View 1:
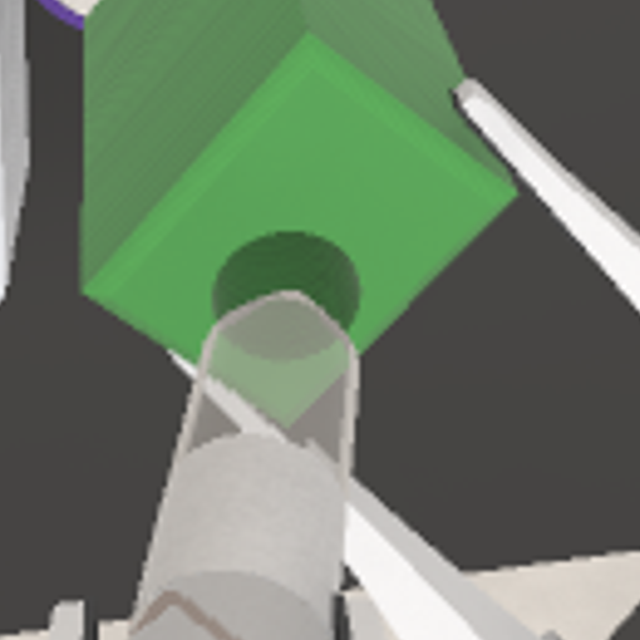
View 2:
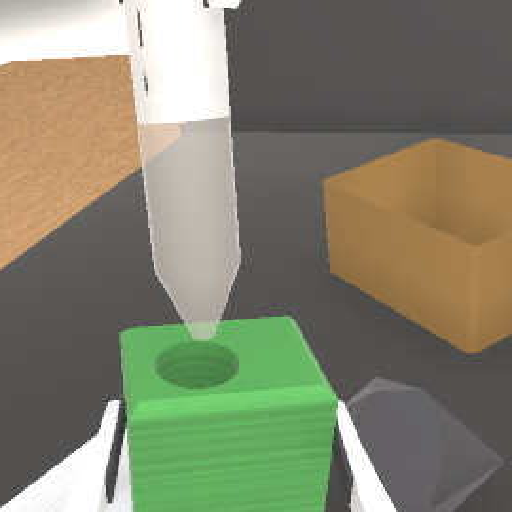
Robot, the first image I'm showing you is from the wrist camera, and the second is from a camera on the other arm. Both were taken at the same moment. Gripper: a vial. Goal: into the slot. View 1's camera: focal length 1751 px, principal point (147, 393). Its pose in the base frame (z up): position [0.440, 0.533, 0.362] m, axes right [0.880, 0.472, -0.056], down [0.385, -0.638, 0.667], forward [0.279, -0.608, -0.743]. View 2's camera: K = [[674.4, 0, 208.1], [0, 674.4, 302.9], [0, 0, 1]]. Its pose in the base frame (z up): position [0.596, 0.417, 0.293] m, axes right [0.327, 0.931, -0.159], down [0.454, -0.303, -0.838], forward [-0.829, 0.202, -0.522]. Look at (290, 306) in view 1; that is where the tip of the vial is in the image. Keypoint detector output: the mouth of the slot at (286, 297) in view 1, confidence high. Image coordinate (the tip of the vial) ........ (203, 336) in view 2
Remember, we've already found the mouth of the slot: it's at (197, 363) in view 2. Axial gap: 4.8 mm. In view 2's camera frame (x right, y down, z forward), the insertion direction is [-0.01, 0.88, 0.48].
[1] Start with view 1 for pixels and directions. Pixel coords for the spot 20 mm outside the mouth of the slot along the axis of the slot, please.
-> (306, 404)
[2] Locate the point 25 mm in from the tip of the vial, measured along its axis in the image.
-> (268, 432)
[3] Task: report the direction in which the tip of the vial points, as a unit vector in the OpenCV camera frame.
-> [0.15, -0.49, 0.86]
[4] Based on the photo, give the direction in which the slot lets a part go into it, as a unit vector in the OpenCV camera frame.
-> [-0.03, -0.55, 0.84]
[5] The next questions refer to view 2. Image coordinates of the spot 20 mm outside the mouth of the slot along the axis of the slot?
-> (197, 263)
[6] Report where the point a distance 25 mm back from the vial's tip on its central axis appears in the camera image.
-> (191, 198)
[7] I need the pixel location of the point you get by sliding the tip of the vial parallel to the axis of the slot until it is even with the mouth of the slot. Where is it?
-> (203, 359)
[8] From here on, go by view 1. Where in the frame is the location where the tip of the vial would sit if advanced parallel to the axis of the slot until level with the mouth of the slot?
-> (285, 282)
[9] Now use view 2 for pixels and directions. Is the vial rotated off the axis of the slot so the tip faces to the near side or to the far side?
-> near side
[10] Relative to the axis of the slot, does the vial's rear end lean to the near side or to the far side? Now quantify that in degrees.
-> 9° to the far side
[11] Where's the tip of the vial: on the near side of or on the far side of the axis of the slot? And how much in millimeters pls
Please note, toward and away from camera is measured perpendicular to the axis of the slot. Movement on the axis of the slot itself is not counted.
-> 1 mm to the far side
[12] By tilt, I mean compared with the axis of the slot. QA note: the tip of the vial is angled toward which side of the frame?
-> Right
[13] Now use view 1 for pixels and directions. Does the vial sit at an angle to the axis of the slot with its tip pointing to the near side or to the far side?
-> far side
